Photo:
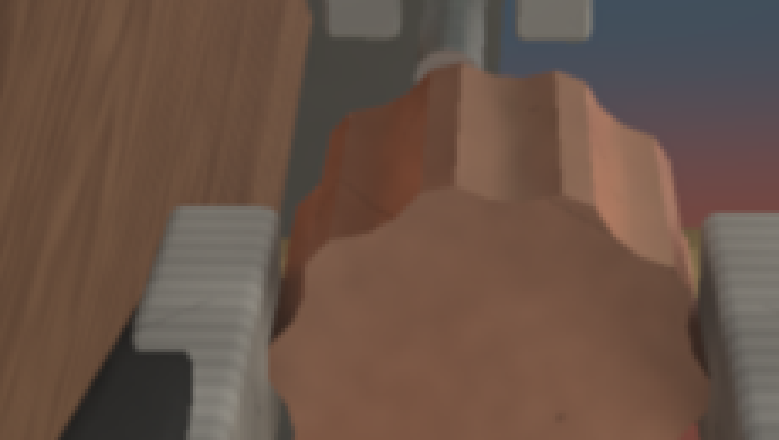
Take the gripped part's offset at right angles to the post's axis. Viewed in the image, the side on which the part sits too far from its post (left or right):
Right
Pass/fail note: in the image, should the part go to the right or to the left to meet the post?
To the left
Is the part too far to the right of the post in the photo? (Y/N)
Y
